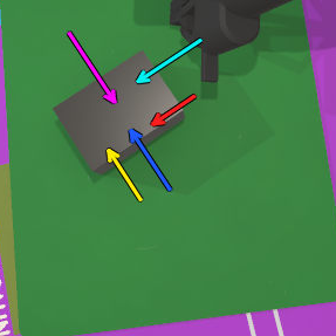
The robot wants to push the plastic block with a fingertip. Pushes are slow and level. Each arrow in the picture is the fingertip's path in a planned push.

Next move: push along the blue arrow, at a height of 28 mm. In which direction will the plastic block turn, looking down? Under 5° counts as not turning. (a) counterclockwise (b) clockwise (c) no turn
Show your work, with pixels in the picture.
The push goes from [169, 189] to [131, 131].
In the picture, it goes mostly up.
The center of mass is at [121, 113].
The push's line passes through the center of mass.
Pushing up, through the center of mass, slides it with almost no turn.
Answer: c
